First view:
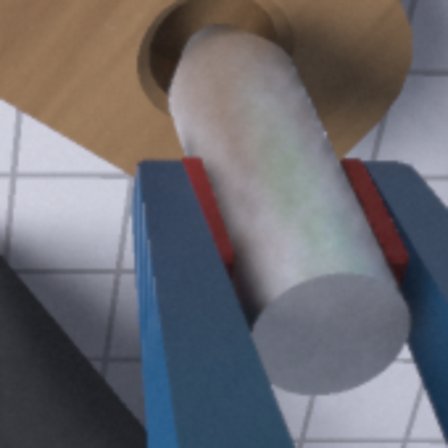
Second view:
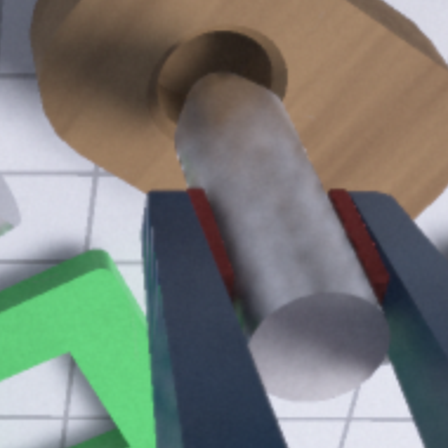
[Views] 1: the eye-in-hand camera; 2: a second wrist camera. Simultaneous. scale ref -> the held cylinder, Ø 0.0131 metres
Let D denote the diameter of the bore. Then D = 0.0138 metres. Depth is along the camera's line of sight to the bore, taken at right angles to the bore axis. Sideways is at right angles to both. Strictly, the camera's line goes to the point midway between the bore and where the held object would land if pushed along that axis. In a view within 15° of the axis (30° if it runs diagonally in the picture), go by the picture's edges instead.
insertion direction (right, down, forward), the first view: [-0.01, -0.61, 0.79]
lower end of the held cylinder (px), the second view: [218, 100]
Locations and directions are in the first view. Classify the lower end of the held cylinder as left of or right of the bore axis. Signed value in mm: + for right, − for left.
0.4
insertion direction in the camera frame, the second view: [-0.01, -0.61, 0.79]
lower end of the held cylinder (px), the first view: [218, 55]
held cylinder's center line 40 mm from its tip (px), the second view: [298, 299]
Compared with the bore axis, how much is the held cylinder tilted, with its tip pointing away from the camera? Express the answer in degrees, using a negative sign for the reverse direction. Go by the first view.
-0.2
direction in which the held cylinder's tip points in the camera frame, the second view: [-0.01, -0.61, 0.79]
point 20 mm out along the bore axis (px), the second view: [252, 177]
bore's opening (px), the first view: [215, 57]
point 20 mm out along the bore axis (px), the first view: [254, 156]
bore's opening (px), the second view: [217, 88]
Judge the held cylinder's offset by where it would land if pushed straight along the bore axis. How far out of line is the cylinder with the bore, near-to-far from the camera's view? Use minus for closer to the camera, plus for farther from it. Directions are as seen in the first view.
-0.8 mm
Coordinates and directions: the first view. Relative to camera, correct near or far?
Far
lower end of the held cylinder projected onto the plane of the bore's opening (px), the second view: [216, 95]
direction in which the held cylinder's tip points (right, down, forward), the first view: [-0.01, -0.62, 0.79]
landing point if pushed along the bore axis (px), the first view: [216, 49]
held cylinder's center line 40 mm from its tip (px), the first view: [307, 280]
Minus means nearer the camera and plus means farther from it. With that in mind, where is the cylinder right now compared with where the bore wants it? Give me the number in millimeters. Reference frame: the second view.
+0.8 mm
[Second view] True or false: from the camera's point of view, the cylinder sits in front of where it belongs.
False
